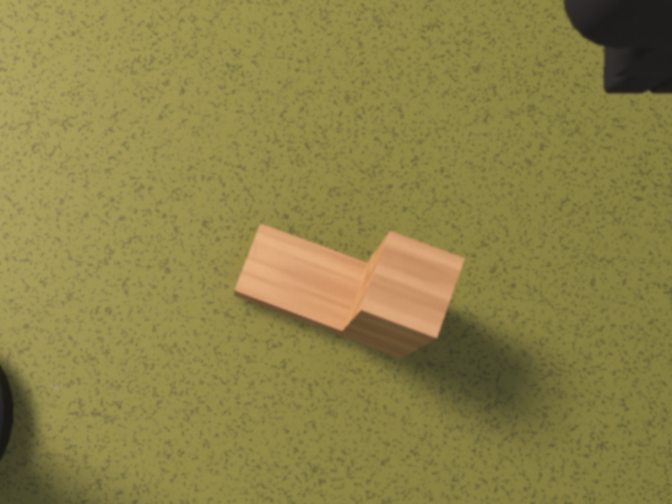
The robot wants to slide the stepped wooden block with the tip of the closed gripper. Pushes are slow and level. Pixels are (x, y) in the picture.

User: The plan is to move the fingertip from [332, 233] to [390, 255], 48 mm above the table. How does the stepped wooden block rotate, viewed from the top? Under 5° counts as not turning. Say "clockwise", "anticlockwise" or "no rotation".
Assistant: clockwise
